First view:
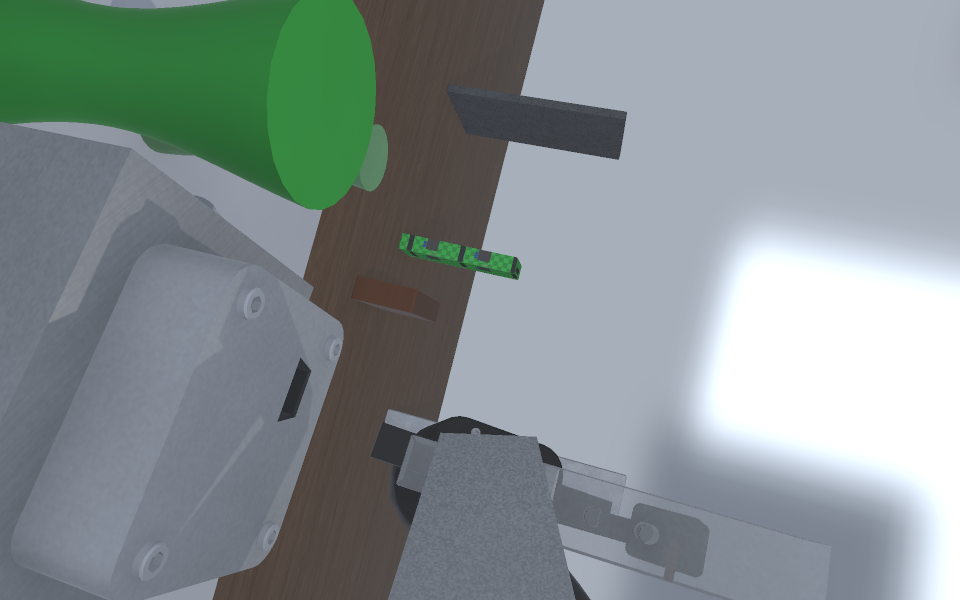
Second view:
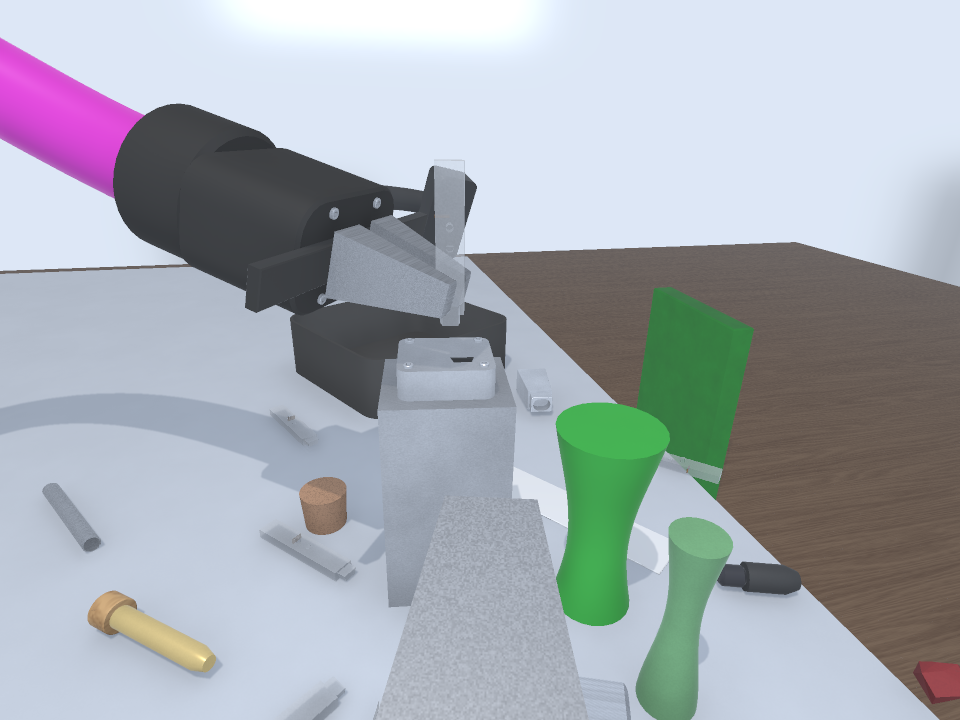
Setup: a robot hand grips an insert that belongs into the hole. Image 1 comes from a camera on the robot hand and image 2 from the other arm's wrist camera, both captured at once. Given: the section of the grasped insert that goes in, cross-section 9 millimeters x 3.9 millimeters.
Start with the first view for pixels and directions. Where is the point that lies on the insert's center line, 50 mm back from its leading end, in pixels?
[688, 545]
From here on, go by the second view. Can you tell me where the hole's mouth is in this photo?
[462, 359]
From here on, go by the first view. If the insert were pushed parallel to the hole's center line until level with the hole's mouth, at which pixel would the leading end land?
[303, 429]
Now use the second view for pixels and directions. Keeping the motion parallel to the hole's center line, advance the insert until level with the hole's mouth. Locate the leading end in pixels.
[450, 366]
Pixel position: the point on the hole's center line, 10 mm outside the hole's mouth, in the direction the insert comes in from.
[462, 340]
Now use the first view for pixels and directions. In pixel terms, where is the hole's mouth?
[296, 391]
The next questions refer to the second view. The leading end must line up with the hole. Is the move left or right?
Right
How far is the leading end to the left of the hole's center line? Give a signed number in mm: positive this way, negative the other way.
+6
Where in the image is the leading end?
[450, 324]
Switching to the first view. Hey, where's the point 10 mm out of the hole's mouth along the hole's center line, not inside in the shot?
[347, 406]
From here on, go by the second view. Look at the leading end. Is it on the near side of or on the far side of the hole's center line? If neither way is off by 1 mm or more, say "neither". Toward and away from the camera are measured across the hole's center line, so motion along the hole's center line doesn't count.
Near side
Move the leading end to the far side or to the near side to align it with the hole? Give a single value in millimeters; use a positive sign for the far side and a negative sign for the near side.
+8
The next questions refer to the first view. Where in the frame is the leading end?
[406, 459]
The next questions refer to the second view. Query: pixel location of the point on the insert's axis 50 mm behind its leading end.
[449, 210]
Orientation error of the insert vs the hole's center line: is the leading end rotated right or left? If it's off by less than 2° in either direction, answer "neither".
neither
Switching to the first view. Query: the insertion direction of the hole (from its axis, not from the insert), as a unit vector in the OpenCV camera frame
[-0.95, -0.22, 0.20]
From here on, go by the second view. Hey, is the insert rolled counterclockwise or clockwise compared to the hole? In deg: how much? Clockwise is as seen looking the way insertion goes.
Clockwise, 1.4°
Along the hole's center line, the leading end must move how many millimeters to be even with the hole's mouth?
21 mm
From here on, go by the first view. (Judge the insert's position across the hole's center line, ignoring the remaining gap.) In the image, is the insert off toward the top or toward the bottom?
Bottom
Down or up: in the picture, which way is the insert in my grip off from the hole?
down
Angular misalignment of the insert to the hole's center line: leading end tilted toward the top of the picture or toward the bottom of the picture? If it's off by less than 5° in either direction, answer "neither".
neither
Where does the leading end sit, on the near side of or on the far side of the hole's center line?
Far side
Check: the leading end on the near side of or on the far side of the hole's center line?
Far side
